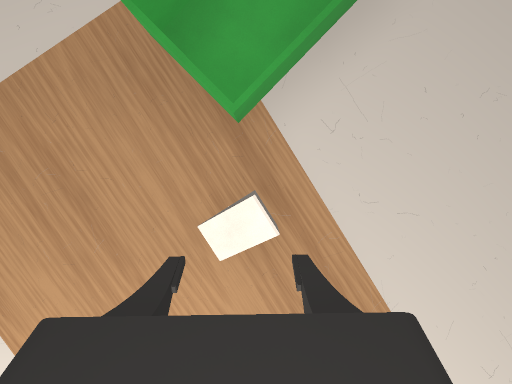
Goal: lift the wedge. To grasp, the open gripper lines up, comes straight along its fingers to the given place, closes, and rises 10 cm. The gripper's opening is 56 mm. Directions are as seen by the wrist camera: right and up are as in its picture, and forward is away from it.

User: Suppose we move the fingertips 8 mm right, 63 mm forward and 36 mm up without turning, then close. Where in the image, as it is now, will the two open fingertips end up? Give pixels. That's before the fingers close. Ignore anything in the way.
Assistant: (214, 191) and (293, 190)

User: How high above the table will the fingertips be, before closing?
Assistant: 21 mm

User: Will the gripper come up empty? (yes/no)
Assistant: yes

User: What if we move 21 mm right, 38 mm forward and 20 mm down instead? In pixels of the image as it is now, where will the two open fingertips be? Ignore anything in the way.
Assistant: (230, 279) and (318, 277)

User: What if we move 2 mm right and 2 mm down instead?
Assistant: (189, 263) and (295, 261)
